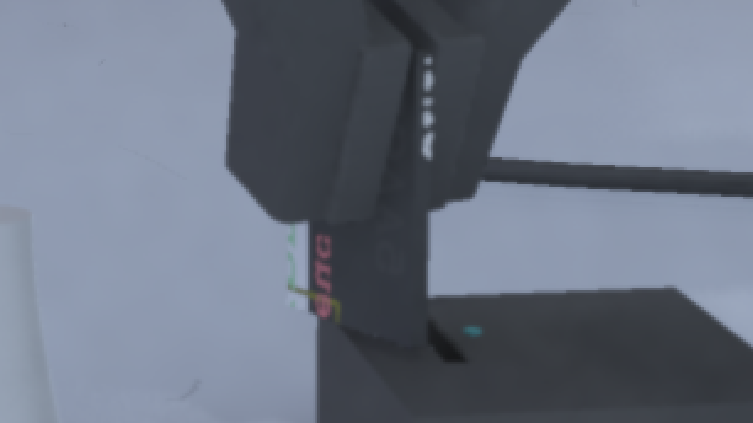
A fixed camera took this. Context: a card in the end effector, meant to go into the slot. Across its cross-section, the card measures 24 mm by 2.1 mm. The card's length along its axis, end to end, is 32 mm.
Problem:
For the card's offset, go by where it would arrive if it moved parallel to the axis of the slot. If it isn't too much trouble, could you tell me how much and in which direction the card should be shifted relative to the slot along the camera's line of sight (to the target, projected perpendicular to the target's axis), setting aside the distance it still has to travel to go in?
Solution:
3.6 mm away from the camera

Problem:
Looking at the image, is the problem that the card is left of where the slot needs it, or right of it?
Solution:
It's left of it.

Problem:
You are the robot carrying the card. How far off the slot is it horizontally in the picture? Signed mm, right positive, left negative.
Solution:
-8.8 mm

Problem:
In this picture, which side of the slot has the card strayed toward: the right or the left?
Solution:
It has strayed toward the left.
